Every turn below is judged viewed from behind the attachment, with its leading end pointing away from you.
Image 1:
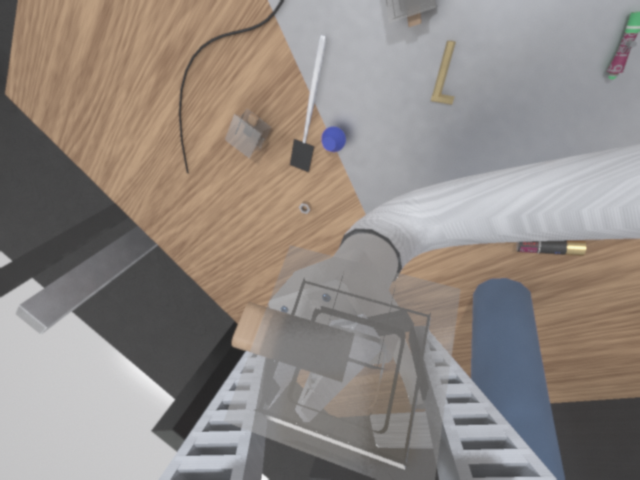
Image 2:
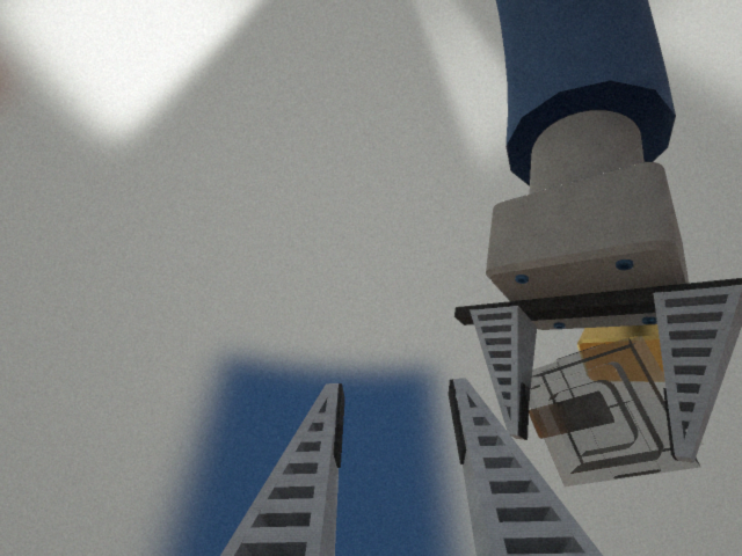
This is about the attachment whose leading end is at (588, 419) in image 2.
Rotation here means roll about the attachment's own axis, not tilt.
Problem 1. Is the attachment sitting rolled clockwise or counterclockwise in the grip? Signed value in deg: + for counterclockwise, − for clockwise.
-18.8
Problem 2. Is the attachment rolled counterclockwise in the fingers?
No
